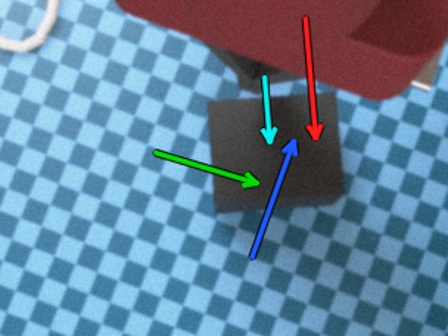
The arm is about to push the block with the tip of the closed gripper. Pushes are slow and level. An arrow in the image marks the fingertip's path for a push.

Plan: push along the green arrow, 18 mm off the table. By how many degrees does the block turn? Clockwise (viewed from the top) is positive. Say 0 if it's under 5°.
-14
